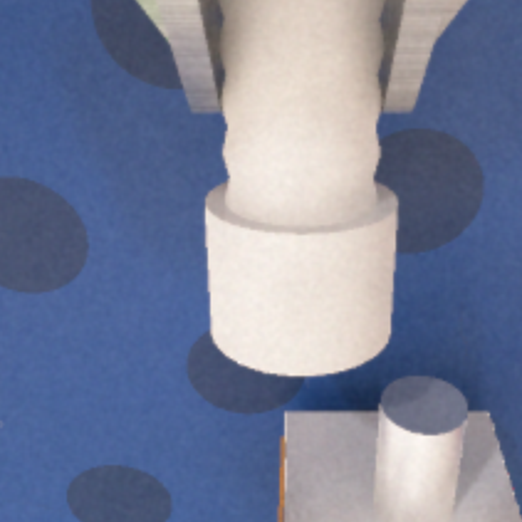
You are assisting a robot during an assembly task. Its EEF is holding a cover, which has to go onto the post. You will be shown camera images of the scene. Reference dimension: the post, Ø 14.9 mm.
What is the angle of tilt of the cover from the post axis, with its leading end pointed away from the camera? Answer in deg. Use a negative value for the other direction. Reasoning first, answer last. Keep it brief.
If it were straight, the cover would be seen about 53° from end-on
It's seen about 61° from end-on
Its tail end leans 61 - 53 = 8° away from the camera, so its leading end points towards the camera
Final answer: -8
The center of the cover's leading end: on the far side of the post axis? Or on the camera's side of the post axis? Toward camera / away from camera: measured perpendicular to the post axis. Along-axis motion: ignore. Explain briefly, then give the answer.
Leading end at (301, 328), post at (424, 404)
Gap along the axis ≈ 20.1 mm
Pushed straight on, it lands at (301, 425)
Its miss has a component of 31.6 px towards the camera
Scale that way ≈ 4.15 px/mm
Offset = 31.6 / 4.15 = 7.6 mm
Final answer: Camera's side
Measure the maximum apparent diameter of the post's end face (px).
88 px
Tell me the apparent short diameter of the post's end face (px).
58 px
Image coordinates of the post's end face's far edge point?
(422, 375)
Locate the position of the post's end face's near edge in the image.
(425, 435)
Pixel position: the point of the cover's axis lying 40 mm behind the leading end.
(301, 56)
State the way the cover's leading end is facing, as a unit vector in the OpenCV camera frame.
[0.00, 0.91, 0.41]
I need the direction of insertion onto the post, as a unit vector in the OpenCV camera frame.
[0.00, 0.85, 0.52]
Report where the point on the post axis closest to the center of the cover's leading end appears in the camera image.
(435, 308)
